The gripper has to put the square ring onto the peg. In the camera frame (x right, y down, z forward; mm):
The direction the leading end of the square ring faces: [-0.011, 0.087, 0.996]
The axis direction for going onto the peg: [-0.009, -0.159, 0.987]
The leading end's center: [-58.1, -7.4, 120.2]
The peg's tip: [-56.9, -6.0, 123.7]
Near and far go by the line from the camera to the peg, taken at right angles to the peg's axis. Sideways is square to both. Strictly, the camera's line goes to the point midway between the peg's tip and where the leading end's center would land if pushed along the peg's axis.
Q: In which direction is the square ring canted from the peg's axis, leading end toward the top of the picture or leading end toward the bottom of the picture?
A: Down

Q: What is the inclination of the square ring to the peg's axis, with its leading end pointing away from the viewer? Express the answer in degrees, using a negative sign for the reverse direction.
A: 3.3

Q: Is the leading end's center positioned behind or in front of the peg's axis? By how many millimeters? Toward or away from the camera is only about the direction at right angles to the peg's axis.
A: Behind, 0.7 mm

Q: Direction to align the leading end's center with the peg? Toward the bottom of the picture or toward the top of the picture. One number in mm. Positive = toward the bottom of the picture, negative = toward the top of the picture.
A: 2.1
